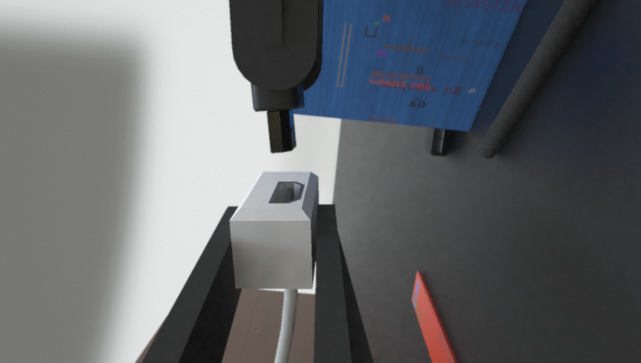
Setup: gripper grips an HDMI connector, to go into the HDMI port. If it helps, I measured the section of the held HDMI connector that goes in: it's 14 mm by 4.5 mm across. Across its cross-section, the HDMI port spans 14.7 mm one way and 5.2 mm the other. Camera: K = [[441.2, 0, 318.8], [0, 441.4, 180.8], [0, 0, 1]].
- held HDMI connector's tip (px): (284, 149)
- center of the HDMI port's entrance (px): (288, 191)
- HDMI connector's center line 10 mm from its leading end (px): (280, 105)
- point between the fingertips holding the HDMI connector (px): (283, 91)
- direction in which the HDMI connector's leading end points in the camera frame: [0.08, 0.98, 0.16]
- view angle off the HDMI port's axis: 71.6°
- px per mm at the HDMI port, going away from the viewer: 1.3
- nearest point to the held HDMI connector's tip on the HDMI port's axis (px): (286, 145)
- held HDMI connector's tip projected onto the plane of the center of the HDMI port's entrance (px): (287, 197)
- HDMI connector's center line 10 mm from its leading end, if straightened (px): (283, 105)

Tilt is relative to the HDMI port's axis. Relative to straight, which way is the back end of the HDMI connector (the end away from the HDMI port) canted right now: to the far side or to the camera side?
Far side

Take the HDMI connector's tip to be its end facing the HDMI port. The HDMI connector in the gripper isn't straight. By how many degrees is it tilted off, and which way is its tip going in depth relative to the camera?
8.1°, tip toward the camera

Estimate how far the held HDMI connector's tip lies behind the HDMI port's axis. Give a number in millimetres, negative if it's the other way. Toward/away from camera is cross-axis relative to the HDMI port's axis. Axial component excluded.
-4.3

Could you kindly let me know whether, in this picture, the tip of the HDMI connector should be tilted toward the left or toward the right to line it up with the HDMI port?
The tip should be tilted toward the left.

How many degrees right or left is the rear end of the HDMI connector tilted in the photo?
2.9° left.

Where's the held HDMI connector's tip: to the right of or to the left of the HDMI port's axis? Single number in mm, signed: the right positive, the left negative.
-0.3
